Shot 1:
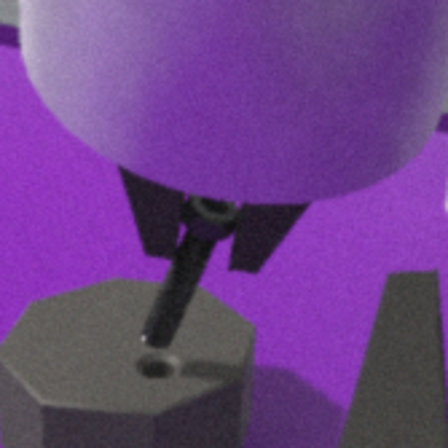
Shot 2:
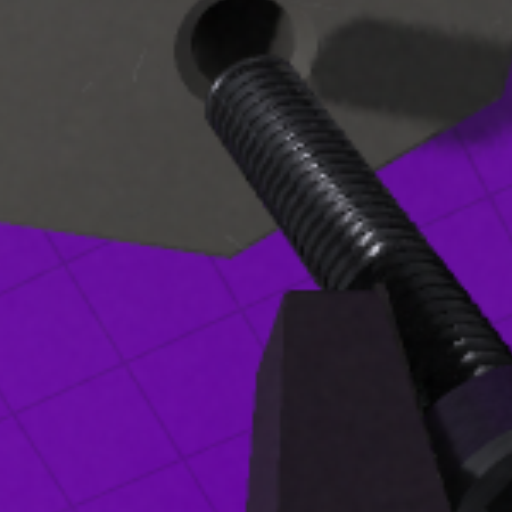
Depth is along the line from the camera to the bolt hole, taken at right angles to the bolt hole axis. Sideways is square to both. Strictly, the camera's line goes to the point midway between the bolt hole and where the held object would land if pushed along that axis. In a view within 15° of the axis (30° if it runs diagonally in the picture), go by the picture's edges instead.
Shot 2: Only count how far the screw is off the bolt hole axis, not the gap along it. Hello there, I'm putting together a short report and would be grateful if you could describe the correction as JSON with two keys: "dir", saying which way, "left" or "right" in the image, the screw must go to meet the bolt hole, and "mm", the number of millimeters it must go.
{"dir": "right", "mm": 0.8}
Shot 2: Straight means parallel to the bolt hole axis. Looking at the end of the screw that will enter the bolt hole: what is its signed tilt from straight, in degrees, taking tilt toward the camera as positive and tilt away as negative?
19°
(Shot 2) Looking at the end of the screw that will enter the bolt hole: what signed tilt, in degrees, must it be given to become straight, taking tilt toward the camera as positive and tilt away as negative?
-19°
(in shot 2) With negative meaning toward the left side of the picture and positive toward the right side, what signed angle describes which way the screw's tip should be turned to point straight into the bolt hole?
+11°
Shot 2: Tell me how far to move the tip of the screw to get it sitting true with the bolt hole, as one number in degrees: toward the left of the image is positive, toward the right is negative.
-11°
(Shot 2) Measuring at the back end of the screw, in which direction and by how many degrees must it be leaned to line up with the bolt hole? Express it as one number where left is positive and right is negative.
+11°
